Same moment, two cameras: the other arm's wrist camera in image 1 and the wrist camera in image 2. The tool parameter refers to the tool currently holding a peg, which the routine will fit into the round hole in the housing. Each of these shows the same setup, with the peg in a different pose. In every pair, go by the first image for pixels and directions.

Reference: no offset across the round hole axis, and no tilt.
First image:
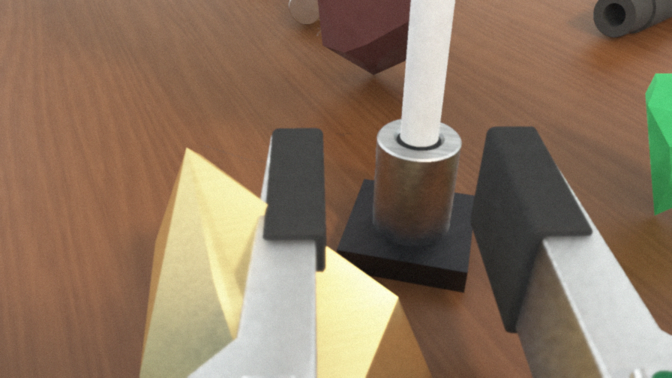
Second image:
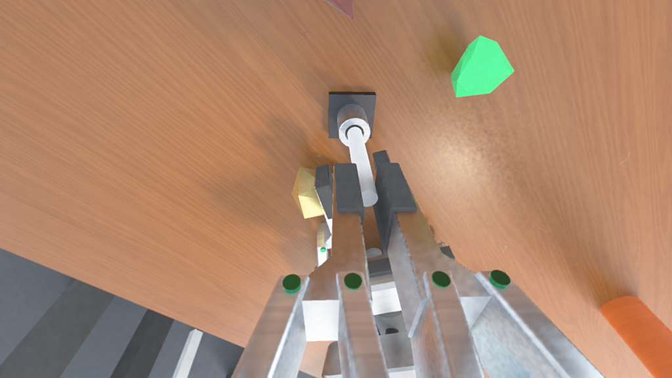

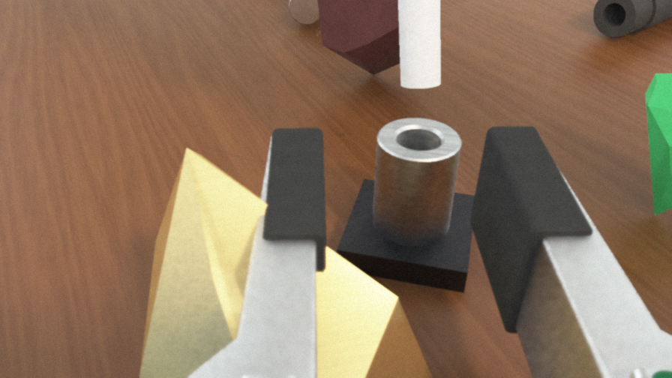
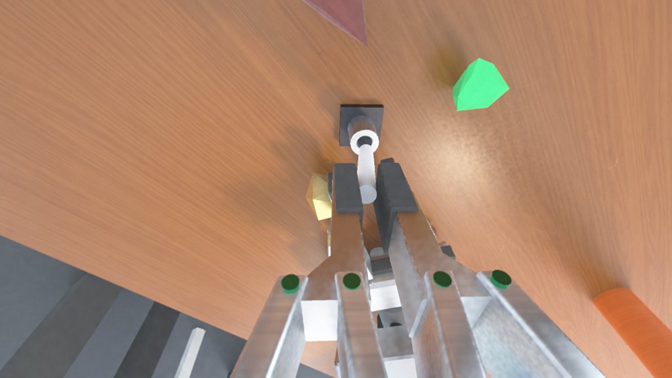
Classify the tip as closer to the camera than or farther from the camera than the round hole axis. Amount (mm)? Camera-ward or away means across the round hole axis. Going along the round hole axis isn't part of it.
Farther, 1.4 mm
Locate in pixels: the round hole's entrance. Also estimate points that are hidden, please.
(419, 137)

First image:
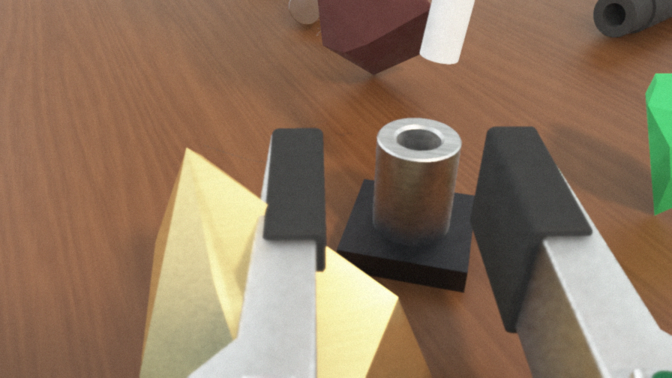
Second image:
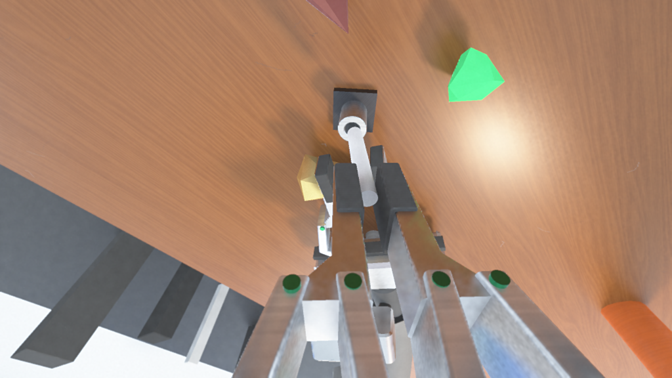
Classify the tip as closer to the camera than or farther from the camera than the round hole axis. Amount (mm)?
Farther, 7.2 mm
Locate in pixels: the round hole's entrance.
(419, 137)
